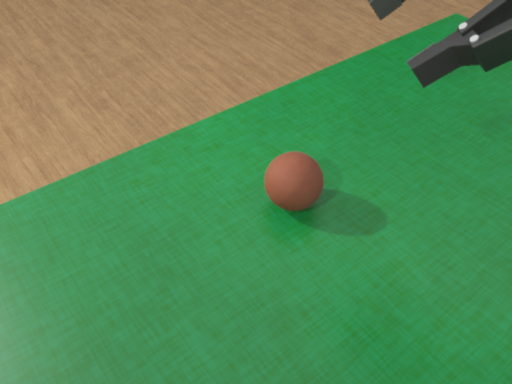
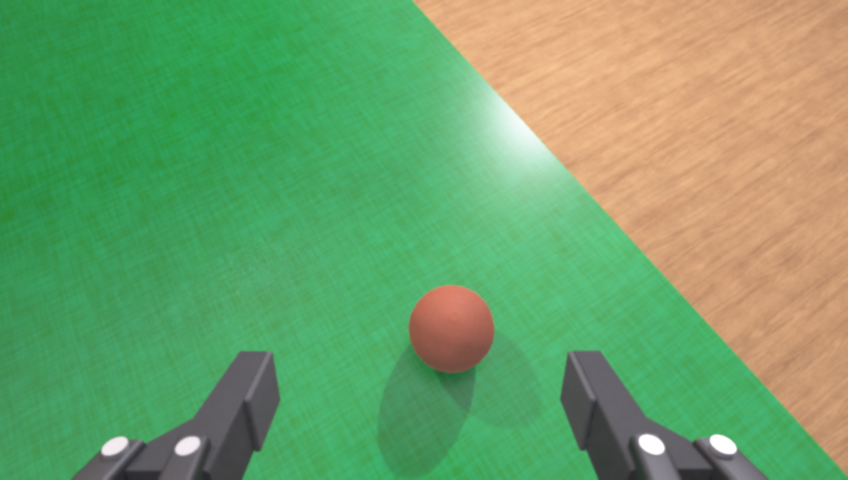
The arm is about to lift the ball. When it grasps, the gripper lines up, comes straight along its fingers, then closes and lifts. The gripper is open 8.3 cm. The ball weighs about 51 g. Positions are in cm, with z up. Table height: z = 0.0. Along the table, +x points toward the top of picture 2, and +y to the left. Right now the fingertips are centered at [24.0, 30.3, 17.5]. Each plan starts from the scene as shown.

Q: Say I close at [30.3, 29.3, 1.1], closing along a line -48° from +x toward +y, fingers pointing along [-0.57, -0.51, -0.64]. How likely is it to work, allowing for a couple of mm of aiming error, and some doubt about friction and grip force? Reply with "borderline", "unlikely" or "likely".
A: borderline

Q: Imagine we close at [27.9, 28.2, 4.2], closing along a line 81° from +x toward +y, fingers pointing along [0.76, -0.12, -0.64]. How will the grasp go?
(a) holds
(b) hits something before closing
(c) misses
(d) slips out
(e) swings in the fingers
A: d

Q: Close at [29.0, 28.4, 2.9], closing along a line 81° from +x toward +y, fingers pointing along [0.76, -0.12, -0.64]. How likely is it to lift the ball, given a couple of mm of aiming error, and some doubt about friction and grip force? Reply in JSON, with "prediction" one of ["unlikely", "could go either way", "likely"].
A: {"prediction": "likely"}
